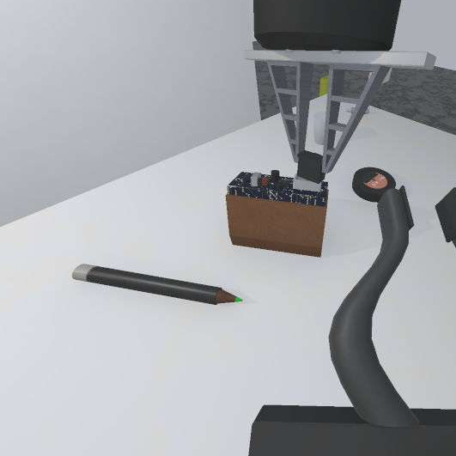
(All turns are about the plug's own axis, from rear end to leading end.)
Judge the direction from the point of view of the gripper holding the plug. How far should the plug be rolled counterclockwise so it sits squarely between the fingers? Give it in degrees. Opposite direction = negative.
-9
